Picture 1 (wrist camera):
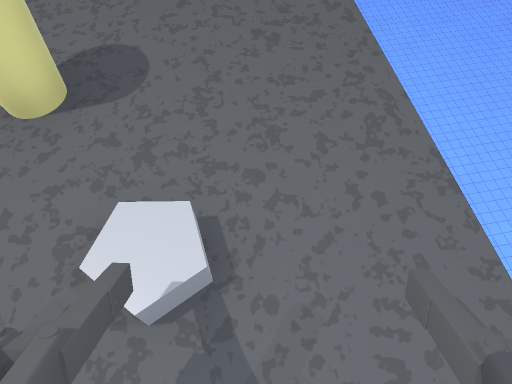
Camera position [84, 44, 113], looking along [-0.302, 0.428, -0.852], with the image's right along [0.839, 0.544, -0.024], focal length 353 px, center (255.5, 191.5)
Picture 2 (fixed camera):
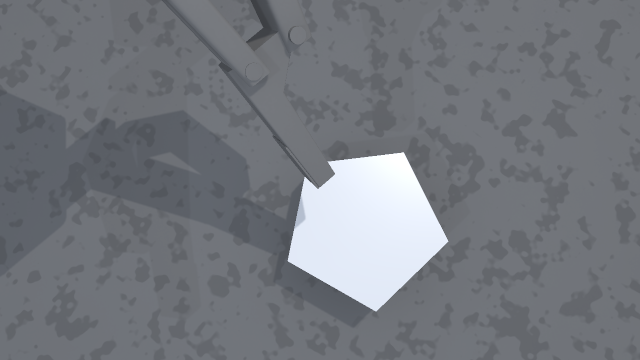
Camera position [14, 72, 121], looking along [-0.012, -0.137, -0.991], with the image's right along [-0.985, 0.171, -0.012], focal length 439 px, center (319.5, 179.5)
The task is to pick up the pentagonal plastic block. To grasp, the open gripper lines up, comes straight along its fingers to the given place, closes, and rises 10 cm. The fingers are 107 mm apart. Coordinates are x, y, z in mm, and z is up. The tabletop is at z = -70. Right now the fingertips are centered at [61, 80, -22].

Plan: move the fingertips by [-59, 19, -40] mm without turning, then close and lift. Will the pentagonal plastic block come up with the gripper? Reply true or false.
true

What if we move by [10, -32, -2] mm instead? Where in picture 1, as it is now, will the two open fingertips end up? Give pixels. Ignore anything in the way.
[90, 367] and [398, 377]

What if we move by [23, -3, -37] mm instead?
[190, 334] and [425, 340]

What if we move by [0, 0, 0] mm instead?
[132, 277] and [407, 283]

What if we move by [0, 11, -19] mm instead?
[162, 270] and [400, 275]

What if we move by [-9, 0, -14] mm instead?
[126, 276] and [374, 281]
